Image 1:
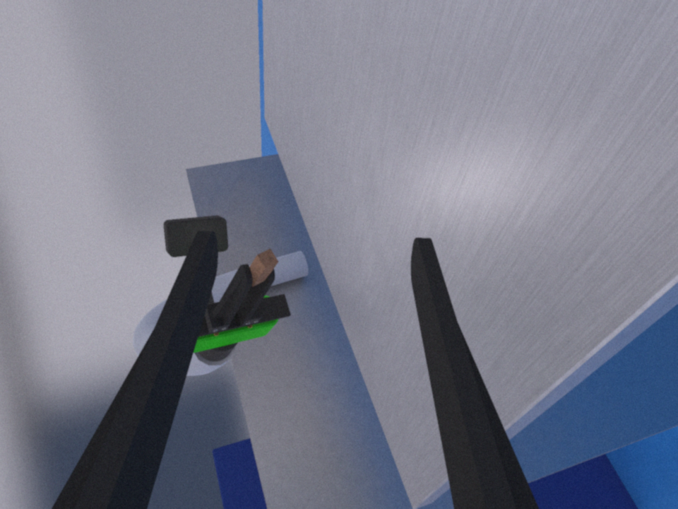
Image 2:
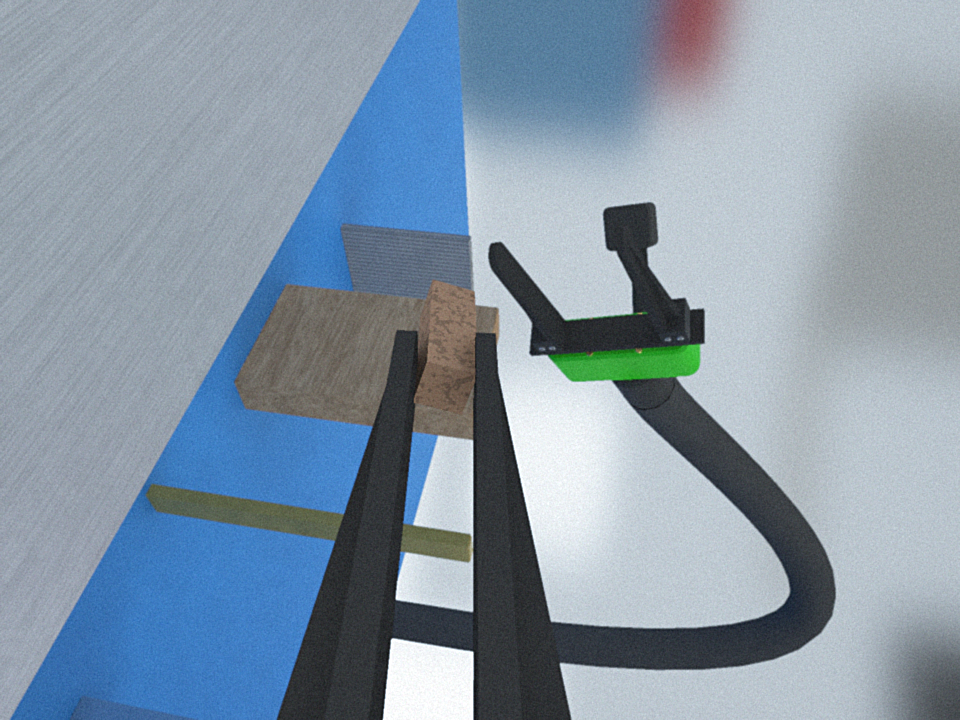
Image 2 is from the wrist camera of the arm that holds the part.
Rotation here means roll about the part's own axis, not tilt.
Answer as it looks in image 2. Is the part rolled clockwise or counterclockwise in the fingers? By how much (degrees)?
clockwise, 16°
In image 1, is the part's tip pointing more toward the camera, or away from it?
toward
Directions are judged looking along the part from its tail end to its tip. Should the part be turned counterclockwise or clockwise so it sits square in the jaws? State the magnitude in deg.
counterclockwise, 16°
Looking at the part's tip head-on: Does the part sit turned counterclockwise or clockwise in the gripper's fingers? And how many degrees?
counterclockwise, 16°
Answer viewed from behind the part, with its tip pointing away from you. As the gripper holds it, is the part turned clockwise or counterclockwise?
clockwise
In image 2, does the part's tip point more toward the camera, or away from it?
away
